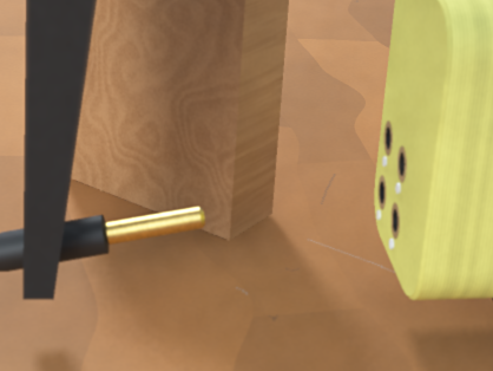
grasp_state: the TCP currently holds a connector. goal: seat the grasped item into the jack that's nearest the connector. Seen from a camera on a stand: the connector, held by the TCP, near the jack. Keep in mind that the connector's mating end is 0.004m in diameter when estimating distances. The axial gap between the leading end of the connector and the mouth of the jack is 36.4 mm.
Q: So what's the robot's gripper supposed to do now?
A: Swing the connector's back end 9.4° toward the top of the picture and 7.5° toward the viewer, pivoting on its tip. Move the connector 1.1 mm toward the bottom of the picture and 0.6 mm away from the viewer. Then slide it straight in.

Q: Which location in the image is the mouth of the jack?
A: [395, 220]

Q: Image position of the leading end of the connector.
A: [204, 216]

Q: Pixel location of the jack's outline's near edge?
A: [398, 220]

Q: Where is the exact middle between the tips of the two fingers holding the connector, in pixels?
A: [40, 275]

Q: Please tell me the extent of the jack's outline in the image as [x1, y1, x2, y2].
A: [392, 208, 398, 232]

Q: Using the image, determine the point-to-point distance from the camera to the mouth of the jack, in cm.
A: 22.5 cm

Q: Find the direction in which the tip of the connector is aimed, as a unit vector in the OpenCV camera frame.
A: [0.98, -0.16, 0.14]

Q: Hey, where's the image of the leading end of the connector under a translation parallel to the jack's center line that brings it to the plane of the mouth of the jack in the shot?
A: [396, 214]

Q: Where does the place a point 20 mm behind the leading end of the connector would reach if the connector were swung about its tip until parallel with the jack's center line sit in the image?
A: [92, 217]
